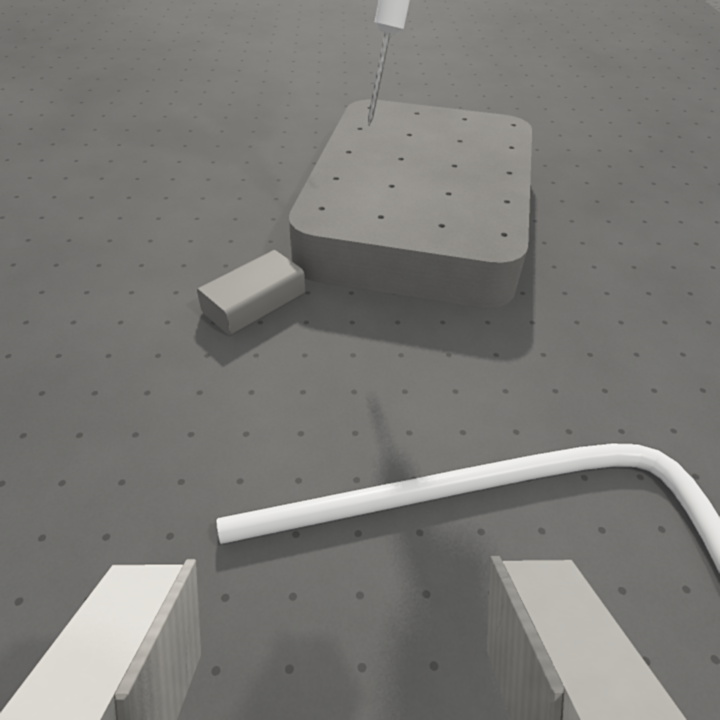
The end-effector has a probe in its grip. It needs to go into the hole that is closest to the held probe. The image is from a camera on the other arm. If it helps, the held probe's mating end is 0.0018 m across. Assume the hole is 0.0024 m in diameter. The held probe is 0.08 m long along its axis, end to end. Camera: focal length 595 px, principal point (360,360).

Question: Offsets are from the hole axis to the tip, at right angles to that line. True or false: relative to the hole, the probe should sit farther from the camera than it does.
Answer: False

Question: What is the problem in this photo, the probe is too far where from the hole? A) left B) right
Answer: A

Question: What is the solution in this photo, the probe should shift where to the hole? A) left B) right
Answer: B

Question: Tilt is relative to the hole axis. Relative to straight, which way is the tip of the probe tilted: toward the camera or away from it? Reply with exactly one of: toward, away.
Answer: toward

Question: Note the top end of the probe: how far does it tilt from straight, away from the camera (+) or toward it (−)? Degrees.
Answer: 18°

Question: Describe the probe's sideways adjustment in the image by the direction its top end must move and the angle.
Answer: Left, 9°

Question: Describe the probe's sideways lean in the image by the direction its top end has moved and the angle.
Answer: Right, 9°
